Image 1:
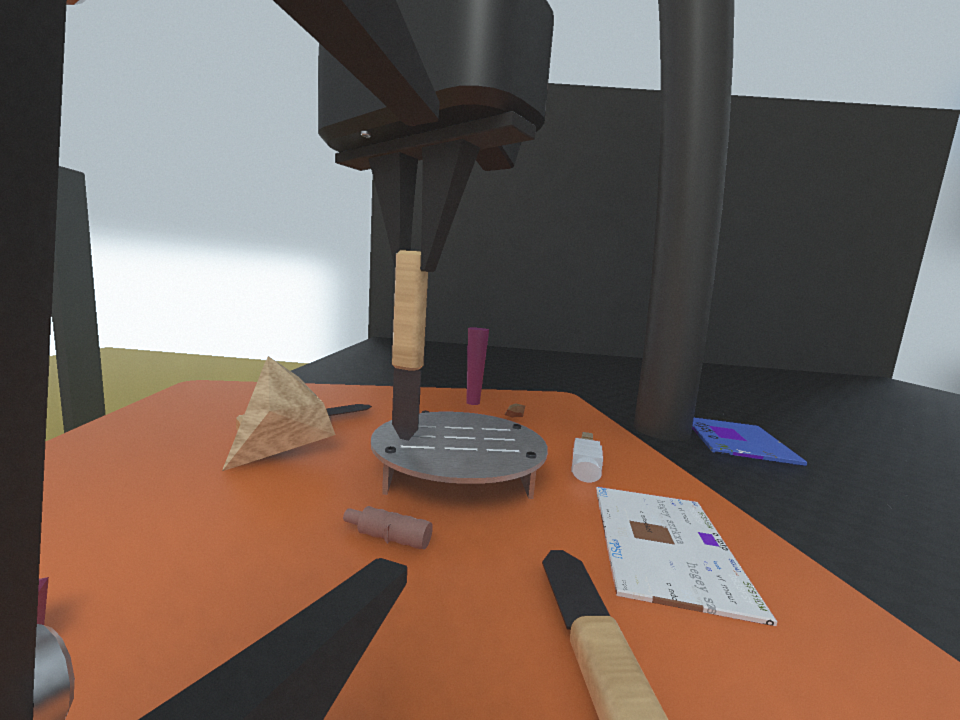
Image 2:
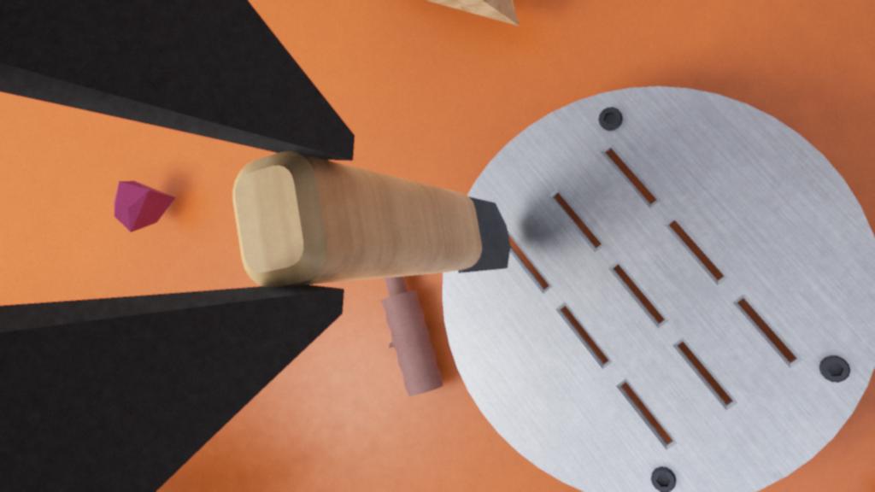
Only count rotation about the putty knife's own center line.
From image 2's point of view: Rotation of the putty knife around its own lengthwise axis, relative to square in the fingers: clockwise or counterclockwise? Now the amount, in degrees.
Counterclockwise, 15.3°

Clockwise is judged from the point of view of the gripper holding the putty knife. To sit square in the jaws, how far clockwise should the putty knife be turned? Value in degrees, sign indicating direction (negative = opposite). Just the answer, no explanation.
15.3

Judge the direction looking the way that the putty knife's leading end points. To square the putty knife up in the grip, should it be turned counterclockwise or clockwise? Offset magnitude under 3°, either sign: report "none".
Clockwise

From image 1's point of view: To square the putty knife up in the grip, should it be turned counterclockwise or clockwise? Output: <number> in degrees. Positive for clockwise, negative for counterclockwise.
15.3

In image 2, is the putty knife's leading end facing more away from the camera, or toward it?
Away
